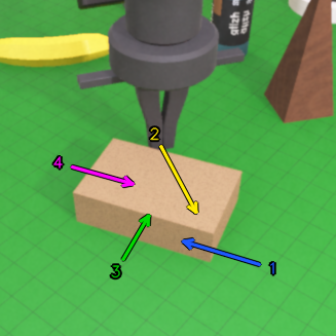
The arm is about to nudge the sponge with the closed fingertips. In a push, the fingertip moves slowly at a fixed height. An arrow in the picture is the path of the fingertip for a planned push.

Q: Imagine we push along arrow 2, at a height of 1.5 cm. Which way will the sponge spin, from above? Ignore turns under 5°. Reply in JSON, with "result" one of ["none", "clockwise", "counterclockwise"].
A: {"result": "clockwise"}
